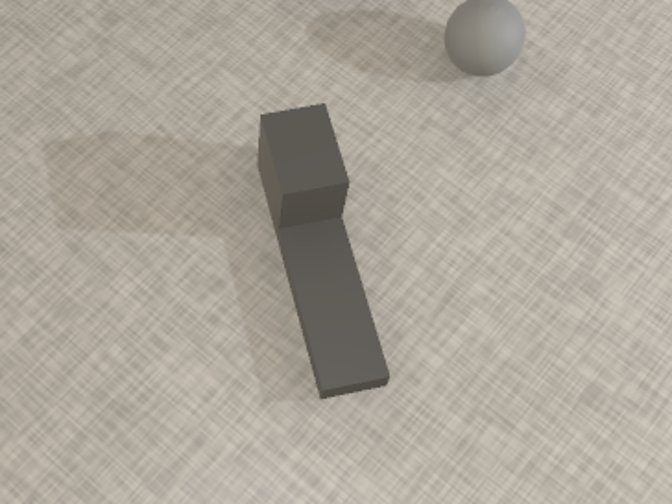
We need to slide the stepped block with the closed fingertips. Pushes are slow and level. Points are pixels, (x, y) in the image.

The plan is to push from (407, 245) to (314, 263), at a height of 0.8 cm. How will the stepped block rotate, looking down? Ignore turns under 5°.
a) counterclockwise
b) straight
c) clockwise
c

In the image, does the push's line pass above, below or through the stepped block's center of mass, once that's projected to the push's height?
Below it

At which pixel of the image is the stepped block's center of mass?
(311, 217)

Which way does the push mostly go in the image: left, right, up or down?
left
